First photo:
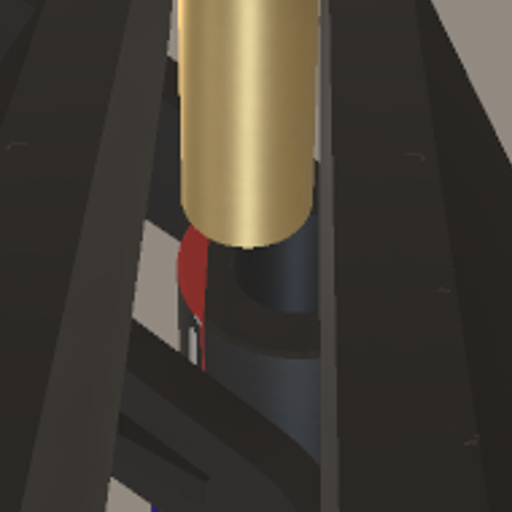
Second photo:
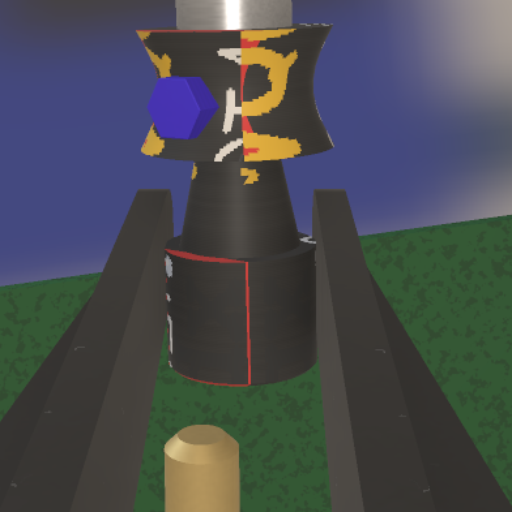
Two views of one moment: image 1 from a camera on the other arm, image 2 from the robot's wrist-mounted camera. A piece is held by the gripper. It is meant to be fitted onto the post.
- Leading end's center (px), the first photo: (297, 261)
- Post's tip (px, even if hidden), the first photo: (247, 213)
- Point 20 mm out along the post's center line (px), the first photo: (245, 419)
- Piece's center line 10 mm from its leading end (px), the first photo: (295, 366)
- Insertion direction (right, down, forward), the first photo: [0.00, -0.78, -0.63]
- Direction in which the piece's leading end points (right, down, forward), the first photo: [-0.01, -0.80, -0.60]
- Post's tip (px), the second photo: (201, 434)
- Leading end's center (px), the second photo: (243, 360)
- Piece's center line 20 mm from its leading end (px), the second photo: (237, 166)
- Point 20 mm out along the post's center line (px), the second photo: (199, 245)
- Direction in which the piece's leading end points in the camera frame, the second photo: [0.03, 0.98, 0.18]
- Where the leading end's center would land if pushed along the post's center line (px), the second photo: (243, 431)
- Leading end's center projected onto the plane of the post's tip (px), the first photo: (299, 176)
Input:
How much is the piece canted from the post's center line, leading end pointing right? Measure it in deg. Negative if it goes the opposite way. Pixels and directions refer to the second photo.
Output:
1
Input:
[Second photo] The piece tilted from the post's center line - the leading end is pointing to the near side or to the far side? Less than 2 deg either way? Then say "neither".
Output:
neither
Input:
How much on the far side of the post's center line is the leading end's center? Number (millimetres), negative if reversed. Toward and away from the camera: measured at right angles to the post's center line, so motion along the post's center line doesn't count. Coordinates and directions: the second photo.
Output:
0.6
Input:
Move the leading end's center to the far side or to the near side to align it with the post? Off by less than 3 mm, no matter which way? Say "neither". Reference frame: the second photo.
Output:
neither
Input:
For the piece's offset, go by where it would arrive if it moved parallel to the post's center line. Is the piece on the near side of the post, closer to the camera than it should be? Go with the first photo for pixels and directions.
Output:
No
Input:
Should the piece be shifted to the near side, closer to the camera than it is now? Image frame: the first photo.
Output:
Yes
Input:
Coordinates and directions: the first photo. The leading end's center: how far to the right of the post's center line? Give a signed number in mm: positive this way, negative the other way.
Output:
3.1
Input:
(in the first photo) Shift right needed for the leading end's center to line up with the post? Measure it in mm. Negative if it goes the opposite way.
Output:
-3.1
